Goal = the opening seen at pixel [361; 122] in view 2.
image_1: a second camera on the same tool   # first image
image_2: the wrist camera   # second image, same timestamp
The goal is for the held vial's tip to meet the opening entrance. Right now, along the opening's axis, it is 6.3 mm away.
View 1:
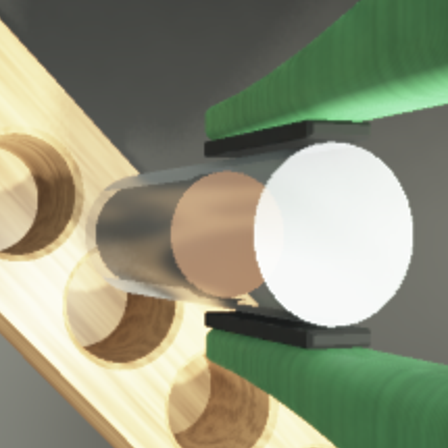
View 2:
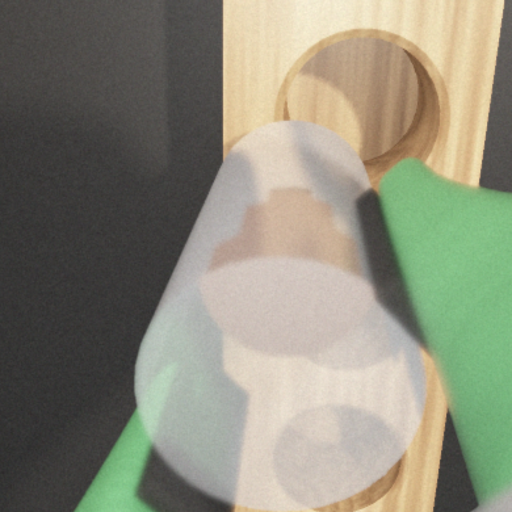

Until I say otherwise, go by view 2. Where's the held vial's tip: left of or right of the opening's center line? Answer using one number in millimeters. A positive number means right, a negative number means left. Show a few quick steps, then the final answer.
Tip at (292, 197), opening at (361, 122)
Gap along the axis ≈ 6.3 mm
Pushed straight in, it lands at (293, 185)
Its miss has a component of 67.4 px left
Scale that way ≈ 7.16 px/mm
Offset = 67.4 / 7.16 = 9.4 mm
Answer: -9.4
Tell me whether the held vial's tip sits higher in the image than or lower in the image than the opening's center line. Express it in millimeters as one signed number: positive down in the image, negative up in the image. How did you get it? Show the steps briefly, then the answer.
Tip at (292, 197), opening at (361, 122)
Gap along the axis ≈ 6.3 mm
Pushed straight in, it lands at (293, 185)
Its miss has a component of 63.7 px down in the image
Scale that way ≈ 7.16 px/mm
Offset = 63.7 / 7.16 = 8.9 mm
Answer: 8.9
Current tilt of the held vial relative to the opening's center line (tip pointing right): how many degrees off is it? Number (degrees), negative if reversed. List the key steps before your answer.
Tip at (292, 197)
50 mm back along its center line: (281, 375)
If it were straight, that would be at (281, 375)
The difference has a component of 0.0 px right
At about 13.32 px/mm, that's 0.0 / 13.32 = 0.0 mm
Its tail end leans asin(0.0 / 50) = 0° that way
Answer: 0
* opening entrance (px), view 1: (124, 304)
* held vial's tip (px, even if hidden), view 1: (138, 234)
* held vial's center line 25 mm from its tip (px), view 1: (210, 234)
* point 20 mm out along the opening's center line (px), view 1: (175, 315)
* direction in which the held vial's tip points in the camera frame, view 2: [0.01, -0.41, 0.91]
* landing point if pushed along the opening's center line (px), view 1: (124, 234)
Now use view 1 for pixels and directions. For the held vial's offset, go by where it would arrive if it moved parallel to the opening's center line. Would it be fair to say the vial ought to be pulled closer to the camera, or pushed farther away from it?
pushed
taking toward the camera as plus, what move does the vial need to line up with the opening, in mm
-1.5 mm
